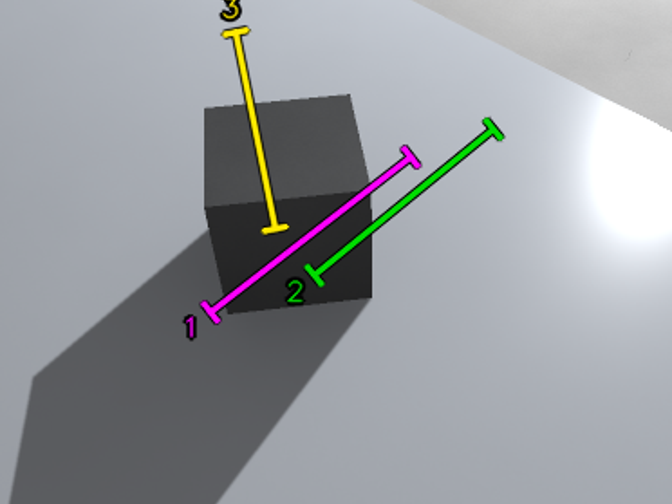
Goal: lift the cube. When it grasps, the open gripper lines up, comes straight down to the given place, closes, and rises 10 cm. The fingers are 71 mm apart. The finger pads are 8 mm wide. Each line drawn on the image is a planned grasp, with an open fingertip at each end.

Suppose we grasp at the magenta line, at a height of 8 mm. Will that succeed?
Yes.
